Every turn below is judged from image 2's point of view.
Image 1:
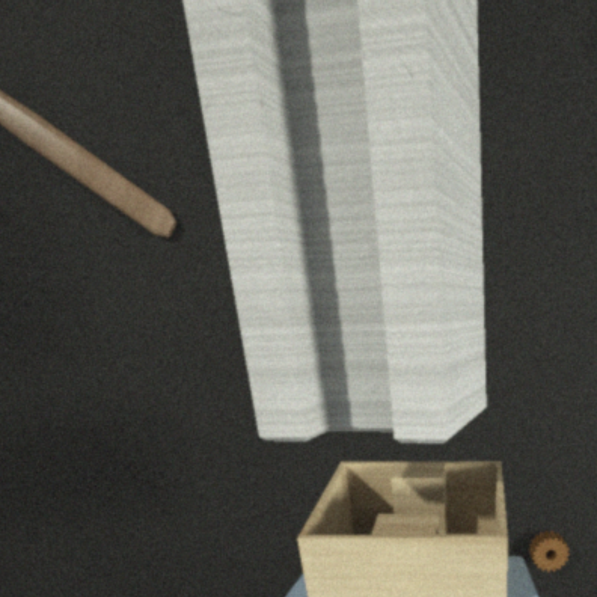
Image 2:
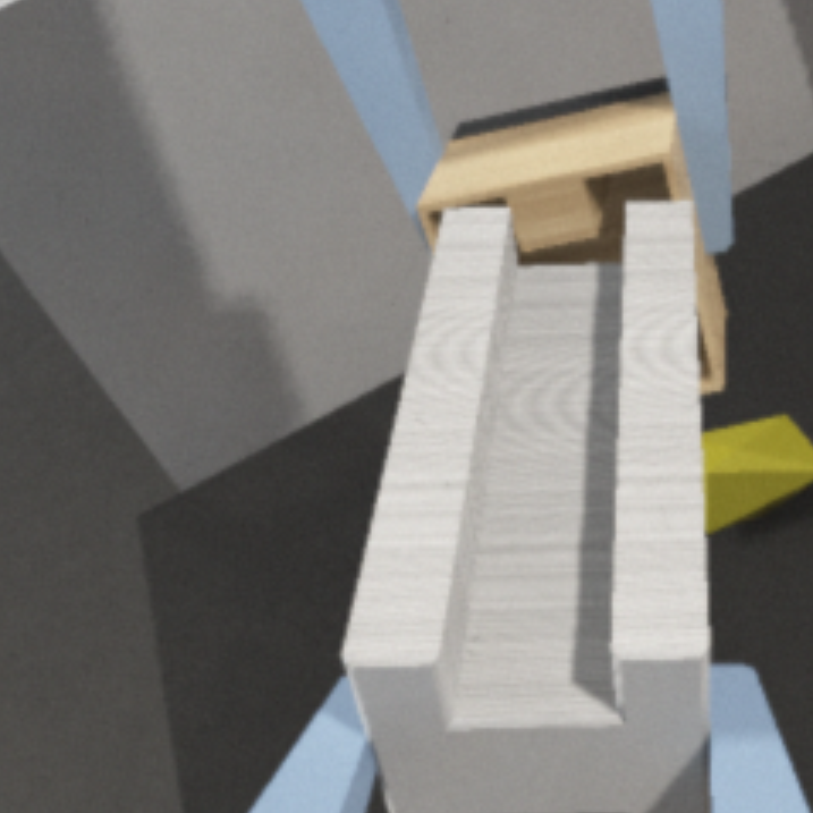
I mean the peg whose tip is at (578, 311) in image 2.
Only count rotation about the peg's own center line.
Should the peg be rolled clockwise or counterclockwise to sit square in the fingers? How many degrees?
0°
